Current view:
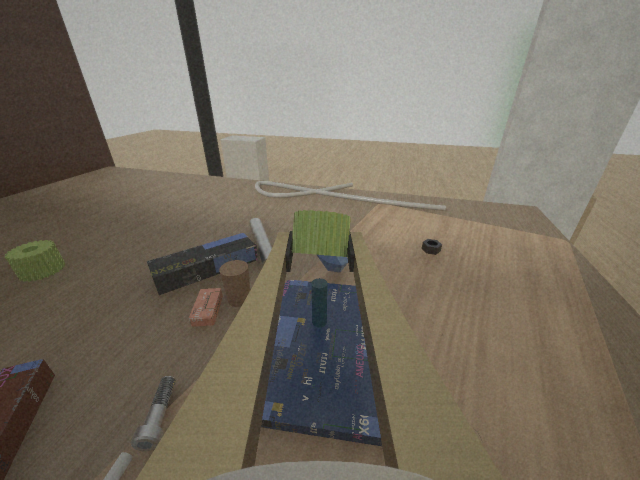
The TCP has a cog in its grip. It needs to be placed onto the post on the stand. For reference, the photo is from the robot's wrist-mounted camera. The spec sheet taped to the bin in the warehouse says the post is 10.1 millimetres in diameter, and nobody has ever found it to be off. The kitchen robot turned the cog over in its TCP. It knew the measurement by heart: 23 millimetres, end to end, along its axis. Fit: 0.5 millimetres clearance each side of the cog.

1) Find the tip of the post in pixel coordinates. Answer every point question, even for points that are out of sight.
[319, 283]
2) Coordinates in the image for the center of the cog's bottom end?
[319, 254]
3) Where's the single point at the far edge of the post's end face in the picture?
[319, 278]
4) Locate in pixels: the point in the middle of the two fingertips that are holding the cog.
[319, 238]
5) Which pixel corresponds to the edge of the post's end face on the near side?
[319, 288]
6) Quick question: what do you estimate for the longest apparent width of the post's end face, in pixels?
16
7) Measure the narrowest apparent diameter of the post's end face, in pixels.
10
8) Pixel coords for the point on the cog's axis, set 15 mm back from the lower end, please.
[321, 228]
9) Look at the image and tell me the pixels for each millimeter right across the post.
1.6
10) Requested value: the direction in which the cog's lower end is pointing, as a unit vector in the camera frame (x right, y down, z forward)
[-0.08, 1.00, -0.05]
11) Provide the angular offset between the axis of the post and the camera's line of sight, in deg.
52
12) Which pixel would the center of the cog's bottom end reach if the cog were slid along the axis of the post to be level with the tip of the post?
[319, 287]
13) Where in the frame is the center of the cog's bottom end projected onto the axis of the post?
[319, 251]
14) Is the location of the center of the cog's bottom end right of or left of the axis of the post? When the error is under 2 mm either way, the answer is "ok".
ok
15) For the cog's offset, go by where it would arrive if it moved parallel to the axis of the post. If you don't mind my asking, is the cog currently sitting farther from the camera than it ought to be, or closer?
closer
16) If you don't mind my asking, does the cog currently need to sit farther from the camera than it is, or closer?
farther
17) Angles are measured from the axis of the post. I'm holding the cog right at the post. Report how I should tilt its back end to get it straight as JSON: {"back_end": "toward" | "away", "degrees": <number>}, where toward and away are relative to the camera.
{"back_end": "toward", "degrees": 33}
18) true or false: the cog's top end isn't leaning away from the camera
false
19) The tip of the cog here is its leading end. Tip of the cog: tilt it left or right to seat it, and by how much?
Right by 5°
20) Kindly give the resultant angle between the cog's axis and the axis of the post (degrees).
33
